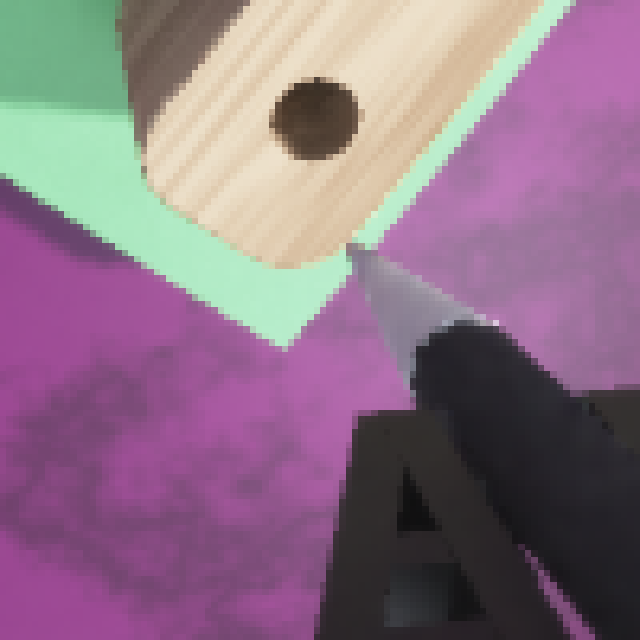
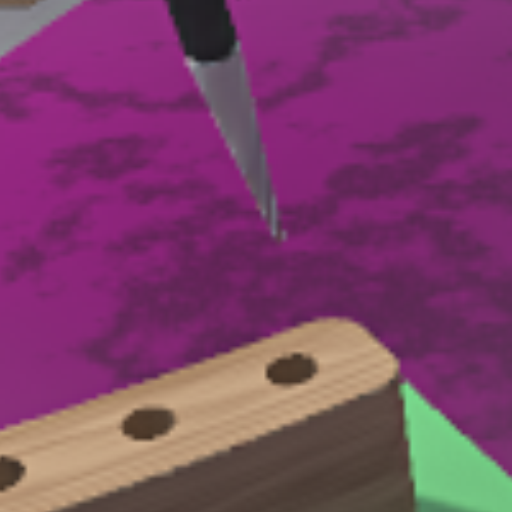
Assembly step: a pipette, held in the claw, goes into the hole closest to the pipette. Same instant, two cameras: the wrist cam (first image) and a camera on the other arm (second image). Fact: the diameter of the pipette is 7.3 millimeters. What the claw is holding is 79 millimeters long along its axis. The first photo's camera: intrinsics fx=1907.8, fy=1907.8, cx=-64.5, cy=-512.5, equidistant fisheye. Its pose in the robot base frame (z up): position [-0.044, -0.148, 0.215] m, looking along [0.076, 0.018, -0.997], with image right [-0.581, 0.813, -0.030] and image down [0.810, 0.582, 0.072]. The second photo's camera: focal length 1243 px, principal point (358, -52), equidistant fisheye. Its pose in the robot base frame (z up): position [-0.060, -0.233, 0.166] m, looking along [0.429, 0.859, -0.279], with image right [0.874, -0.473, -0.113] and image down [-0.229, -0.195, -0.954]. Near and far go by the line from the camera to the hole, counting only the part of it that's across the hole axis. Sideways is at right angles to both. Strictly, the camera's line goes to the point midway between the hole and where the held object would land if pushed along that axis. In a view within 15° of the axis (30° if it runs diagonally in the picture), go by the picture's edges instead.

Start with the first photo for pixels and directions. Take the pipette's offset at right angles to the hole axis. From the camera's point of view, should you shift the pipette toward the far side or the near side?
The near side

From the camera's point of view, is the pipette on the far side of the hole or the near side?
The far side

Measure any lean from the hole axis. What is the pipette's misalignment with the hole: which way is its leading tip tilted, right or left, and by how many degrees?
Left, 6 degrees

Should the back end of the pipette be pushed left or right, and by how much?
Left, 6°

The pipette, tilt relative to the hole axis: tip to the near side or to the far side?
far side

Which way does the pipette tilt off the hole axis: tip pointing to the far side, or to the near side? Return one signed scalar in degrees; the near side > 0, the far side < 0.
-11
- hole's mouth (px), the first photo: (315, 120)
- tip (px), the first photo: (353, 249)
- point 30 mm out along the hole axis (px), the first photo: (376, 270)
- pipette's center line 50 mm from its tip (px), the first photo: (542, 459)
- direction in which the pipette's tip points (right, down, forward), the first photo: [0.00, 0.15, 0.99]
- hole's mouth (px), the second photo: (292, 369)
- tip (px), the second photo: (279, 239)
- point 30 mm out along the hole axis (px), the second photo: (263, 198)
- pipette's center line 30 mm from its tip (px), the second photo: (220, 71)
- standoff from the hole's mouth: 22.2 mm
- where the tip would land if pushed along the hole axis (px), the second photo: (300, 362)
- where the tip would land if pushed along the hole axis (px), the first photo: (311, 140)

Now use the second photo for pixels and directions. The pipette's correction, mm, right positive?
-1.4 mm
